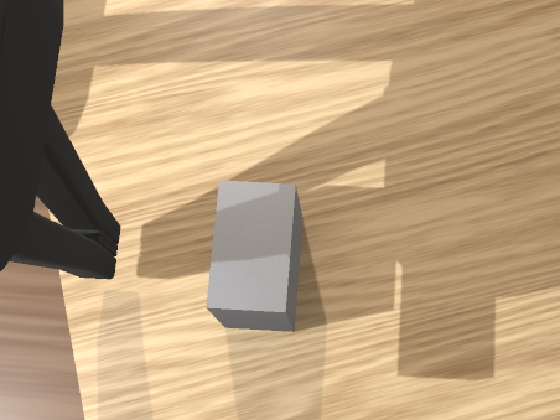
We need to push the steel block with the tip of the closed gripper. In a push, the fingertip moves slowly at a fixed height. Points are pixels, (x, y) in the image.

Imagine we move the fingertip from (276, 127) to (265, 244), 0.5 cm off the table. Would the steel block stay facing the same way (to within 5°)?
Yes
